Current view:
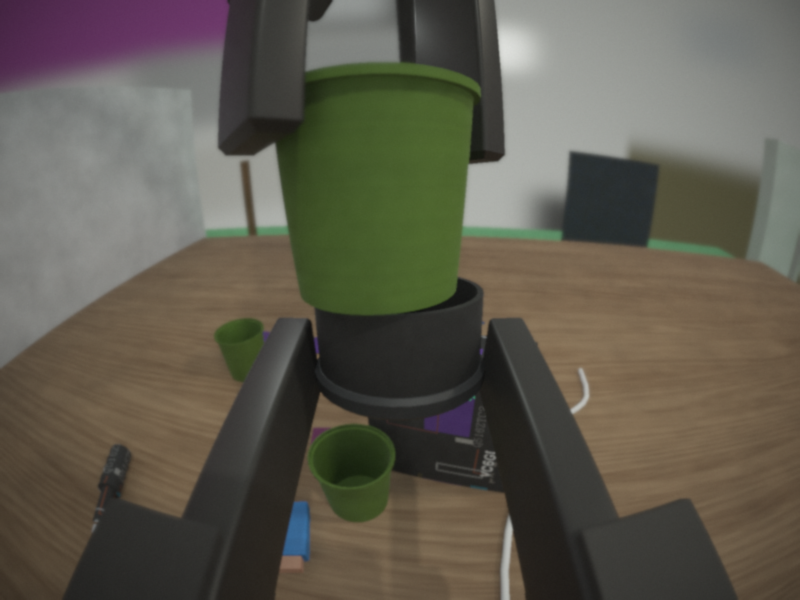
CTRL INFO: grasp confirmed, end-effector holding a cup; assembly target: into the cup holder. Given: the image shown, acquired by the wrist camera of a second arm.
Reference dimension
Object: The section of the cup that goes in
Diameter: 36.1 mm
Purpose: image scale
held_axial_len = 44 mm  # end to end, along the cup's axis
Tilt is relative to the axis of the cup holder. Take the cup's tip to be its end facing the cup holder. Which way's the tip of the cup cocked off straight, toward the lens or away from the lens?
Away
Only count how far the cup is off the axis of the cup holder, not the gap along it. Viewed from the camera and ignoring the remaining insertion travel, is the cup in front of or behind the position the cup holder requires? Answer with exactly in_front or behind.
in_front
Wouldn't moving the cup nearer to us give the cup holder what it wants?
No
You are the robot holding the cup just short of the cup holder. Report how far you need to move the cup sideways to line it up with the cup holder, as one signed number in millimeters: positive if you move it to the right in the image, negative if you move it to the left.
+5 mm
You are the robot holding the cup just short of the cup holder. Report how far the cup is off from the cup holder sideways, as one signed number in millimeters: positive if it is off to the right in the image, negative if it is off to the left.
-5 mm
